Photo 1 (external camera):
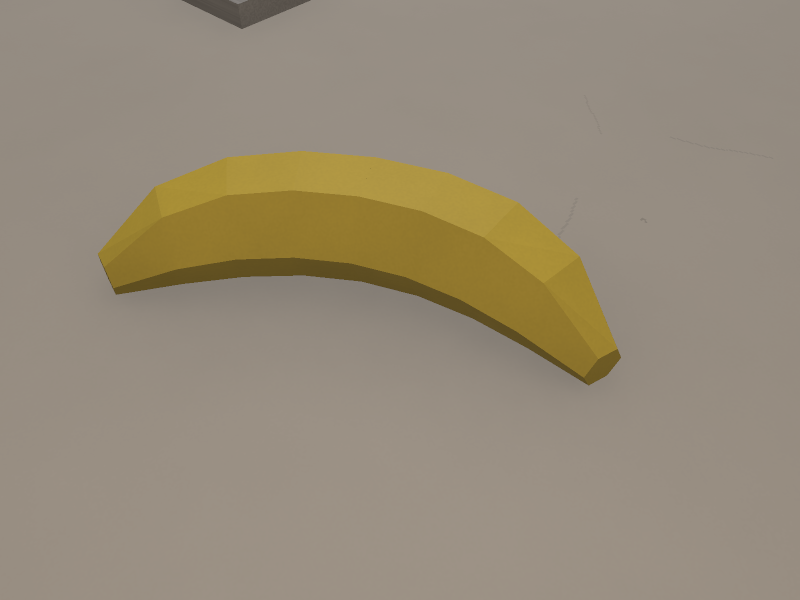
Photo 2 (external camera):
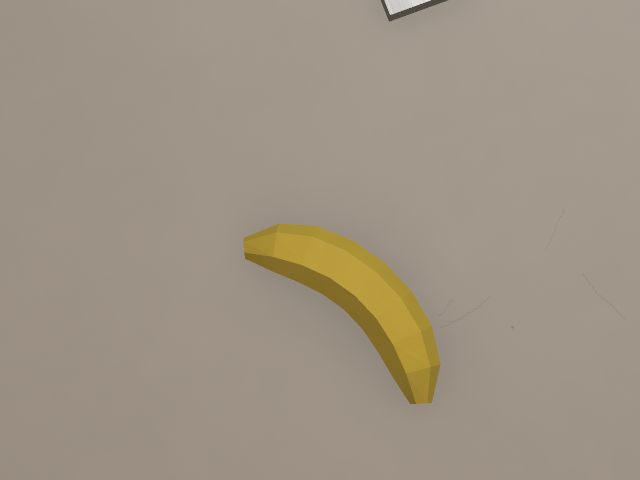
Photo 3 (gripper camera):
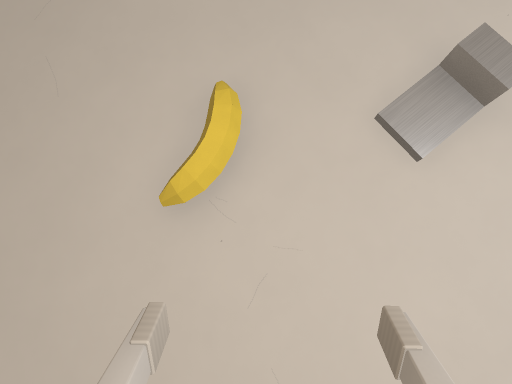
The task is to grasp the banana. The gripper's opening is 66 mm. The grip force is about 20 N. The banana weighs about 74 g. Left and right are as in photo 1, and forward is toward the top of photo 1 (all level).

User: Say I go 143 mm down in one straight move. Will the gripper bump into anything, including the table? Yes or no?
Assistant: No
